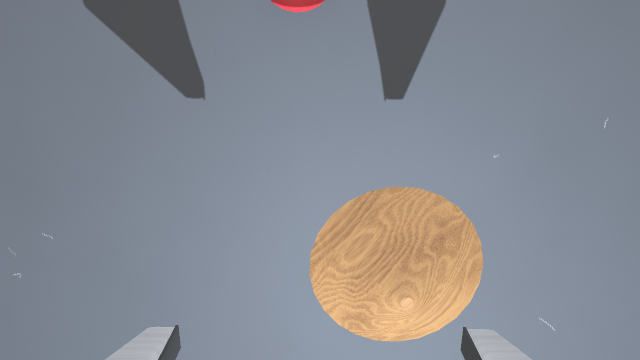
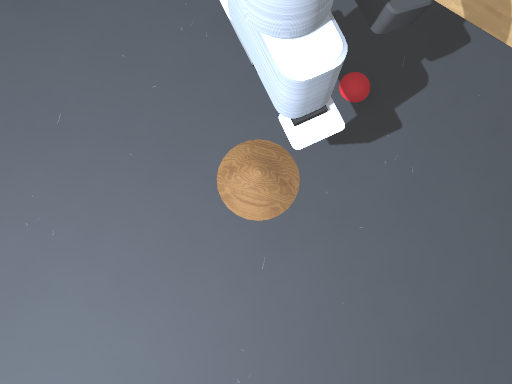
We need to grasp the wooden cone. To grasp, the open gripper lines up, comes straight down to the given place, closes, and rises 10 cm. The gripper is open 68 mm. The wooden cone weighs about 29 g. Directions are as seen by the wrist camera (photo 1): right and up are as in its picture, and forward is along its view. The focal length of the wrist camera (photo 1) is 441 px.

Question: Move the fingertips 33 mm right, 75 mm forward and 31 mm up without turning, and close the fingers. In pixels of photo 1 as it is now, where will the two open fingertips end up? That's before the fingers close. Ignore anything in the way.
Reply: [317, 196] and [483, 197]

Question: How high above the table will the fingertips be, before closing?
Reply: 8 mm

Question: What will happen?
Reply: The fingers miss it, and close on air.

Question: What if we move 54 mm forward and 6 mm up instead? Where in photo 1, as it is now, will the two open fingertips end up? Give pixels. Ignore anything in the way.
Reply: [227, 266] and [413, 267]

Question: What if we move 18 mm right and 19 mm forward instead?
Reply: [263, 312] and [502, 314]

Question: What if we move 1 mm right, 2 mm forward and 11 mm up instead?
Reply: [188, 287] and [464, 289]
